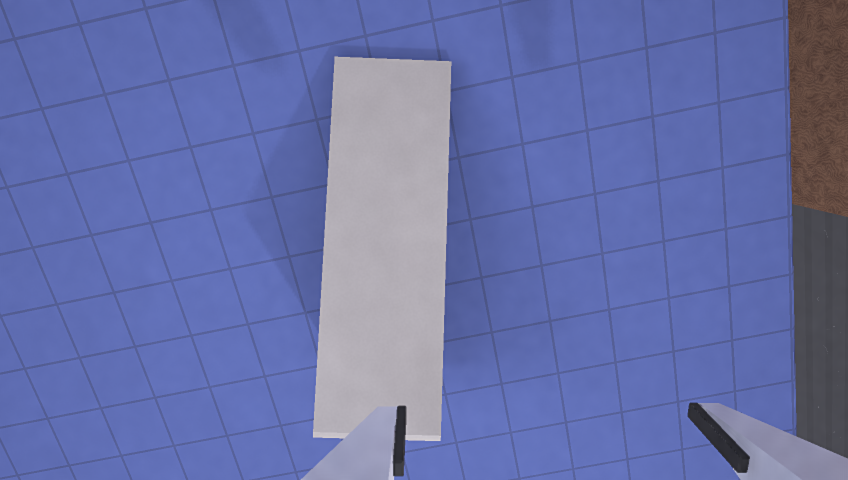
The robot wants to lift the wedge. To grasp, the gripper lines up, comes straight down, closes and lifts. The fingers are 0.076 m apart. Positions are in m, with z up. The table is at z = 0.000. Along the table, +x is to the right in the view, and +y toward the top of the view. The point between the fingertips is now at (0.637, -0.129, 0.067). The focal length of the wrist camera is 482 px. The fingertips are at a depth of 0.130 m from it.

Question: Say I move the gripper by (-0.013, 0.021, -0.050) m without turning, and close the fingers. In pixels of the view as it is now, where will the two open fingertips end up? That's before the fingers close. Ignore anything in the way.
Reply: (373, 279) and (584, 277)

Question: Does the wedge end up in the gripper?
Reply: No

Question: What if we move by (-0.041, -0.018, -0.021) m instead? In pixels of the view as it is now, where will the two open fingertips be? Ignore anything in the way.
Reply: (281, 424) and (518, 421)

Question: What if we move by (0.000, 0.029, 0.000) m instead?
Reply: (405, 313) and (702, 310)

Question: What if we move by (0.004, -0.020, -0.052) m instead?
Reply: (421, 376) and (617, 373)

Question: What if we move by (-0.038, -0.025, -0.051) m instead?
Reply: (312, 390) and (510, 388)
